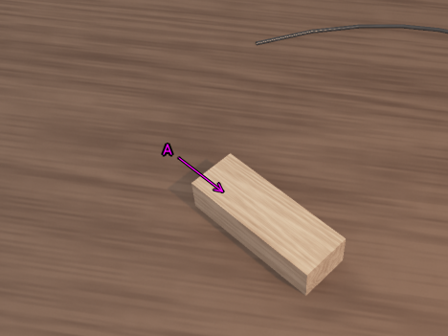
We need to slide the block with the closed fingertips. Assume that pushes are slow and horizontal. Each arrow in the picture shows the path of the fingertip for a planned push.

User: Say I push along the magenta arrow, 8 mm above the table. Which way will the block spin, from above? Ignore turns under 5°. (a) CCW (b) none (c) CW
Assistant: b
